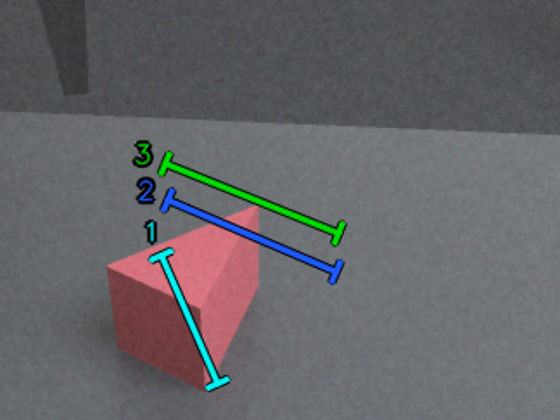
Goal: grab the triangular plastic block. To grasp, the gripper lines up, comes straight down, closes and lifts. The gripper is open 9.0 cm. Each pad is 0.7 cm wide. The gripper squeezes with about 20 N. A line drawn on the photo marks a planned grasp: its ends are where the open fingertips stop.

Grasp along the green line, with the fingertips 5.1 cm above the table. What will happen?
The fingers miss it, and close on air.
